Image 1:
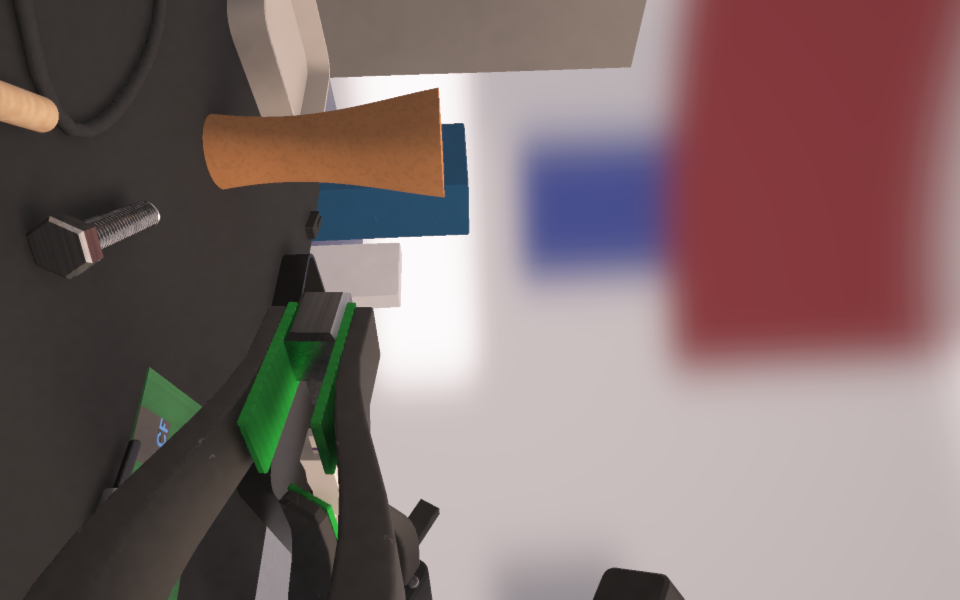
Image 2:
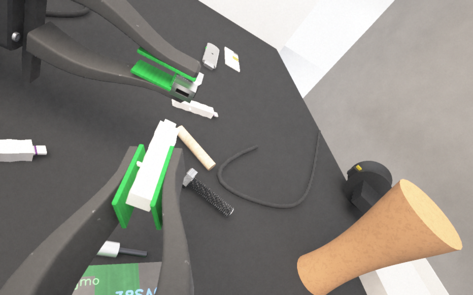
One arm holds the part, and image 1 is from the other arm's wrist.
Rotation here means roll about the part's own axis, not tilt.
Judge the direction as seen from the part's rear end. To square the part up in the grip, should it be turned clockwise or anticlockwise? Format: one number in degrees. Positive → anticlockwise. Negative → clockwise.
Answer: +29.1
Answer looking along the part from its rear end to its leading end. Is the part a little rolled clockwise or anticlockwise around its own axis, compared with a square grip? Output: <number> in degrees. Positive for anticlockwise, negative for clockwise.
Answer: -29.1
